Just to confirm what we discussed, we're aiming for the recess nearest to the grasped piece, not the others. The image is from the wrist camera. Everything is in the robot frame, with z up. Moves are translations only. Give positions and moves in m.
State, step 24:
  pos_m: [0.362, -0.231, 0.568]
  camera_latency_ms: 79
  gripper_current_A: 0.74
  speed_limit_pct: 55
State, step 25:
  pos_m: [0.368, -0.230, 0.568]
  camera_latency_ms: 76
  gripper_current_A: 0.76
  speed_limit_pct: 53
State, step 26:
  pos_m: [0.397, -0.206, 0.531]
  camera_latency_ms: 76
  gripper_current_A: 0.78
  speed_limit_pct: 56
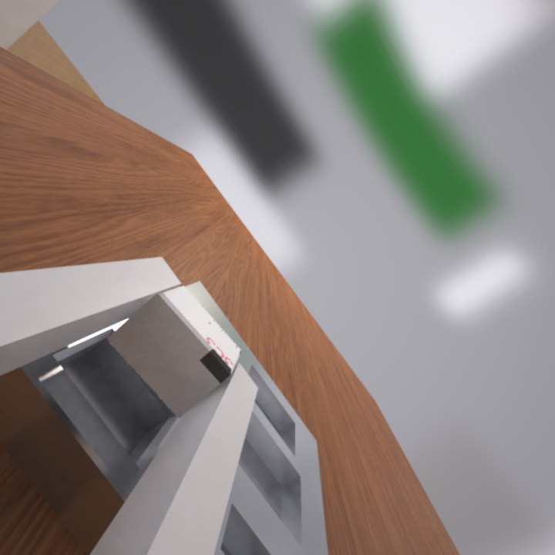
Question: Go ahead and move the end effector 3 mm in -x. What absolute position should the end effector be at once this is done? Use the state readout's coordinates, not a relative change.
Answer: [0.394, -0.206, 0.531]
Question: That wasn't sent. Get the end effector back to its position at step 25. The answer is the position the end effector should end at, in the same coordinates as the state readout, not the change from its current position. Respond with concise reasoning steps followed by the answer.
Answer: Now at [0.397, -0.206, 0.531]
Move by [-0.029, -0.024, 0.037]
x: 0.397 - 0.029 = 0.368
y: -0.206 - 0.024 = -0.230
z: 0.531 + 0.037 = 0.568
Answer: [0.368, -0.230, 0.568]
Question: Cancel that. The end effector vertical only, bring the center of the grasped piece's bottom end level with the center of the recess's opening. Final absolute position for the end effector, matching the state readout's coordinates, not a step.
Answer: [0.397, -0.206, 0.522]
